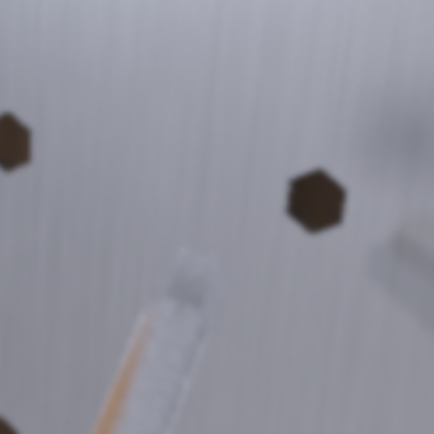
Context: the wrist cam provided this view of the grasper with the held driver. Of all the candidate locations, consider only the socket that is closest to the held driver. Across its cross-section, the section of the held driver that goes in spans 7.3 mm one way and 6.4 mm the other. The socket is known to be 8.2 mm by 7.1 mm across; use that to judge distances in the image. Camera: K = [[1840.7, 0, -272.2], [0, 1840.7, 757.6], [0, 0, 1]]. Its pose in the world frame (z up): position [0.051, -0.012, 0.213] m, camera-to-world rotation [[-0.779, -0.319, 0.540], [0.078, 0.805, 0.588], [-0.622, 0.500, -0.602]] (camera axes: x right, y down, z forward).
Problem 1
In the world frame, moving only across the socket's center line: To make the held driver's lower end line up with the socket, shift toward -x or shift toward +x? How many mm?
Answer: -x, 2.3 mm
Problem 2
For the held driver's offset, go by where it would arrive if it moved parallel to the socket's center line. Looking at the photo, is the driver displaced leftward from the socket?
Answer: Yes
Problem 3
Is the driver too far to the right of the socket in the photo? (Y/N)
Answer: N
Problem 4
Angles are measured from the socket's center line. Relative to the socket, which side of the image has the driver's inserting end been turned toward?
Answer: Left
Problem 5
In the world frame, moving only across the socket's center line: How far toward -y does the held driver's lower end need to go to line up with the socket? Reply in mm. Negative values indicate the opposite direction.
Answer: 0.0
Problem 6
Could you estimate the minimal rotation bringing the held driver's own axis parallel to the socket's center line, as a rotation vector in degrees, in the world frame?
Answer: [13, 14, 0]
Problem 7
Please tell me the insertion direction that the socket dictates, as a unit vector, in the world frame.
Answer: [0.00, 0.00, -1.00]
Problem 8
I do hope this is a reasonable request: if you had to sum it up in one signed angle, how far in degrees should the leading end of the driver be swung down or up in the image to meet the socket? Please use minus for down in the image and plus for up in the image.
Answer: -12°
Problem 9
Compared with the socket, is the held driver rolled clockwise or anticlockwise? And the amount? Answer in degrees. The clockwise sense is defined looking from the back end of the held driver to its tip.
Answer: anticlockwise, 13 degrees
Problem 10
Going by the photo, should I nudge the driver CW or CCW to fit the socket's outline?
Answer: Nudge it 13° CW.
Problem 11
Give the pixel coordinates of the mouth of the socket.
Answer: [315, 201]
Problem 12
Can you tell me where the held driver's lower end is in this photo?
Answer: [194, 273]
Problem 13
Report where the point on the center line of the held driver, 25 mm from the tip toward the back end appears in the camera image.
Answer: [137, 418]
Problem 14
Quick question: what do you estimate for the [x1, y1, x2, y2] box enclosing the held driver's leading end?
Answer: [167, 250, 221, 297]
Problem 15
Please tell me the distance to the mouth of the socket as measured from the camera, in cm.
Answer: 23.5 cm
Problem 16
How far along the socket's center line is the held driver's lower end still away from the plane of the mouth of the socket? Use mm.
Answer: 25.7 mm
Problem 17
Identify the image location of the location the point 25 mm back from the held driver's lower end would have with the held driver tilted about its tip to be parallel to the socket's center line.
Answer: [78, 358]
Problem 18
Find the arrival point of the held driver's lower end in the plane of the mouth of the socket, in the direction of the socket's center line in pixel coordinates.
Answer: [297, 199]
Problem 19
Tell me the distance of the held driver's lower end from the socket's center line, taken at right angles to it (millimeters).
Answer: 2.3 mm
